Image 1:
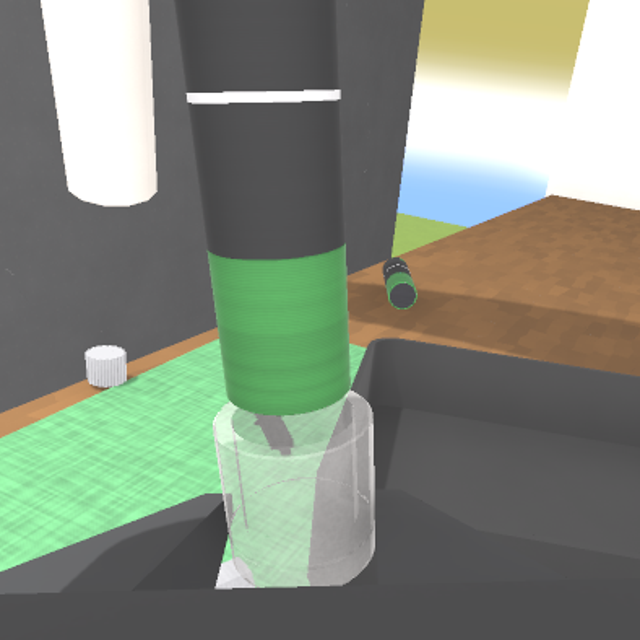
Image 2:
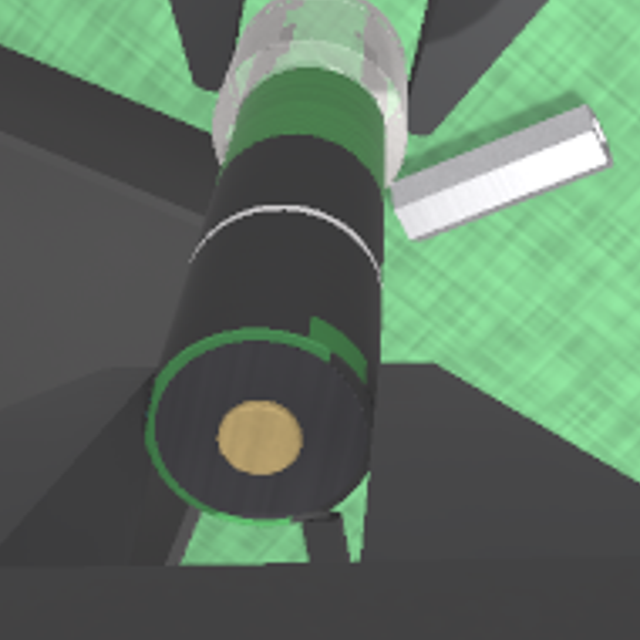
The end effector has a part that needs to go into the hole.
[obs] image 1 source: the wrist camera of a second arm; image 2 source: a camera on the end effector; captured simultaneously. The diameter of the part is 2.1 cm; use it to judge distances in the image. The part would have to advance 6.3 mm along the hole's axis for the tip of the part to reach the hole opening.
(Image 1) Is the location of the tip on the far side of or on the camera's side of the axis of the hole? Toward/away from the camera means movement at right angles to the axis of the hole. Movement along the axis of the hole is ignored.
Camera's side
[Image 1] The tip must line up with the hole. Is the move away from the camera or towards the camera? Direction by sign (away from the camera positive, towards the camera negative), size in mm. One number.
2.0
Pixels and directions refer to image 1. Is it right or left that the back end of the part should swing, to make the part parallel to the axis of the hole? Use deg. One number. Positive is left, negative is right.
0.1
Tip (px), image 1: [289, 388]
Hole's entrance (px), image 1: [293, 414]
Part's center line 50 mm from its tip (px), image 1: [261, 55]
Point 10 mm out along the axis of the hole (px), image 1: [289, 363]
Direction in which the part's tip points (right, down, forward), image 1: [0.02, 0.90, 0.44]
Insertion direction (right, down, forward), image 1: [0.02, 0.89, 0.45]
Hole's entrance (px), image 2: [310, 134]
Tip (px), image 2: [310, 137]
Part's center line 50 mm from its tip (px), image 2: [279, 319]
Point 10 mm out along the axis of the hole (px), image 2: [305, 160]
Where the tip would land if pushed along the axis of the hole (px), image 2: [313, 121]
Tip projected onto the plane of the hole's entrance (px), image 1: [292, 420]
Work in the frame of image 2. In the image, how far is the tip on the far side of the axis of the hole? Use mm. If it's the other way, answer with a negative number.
-2.0
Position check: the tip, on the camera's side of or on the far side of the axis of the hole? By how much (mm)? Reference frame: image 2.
Camera's side, 2.0 mm
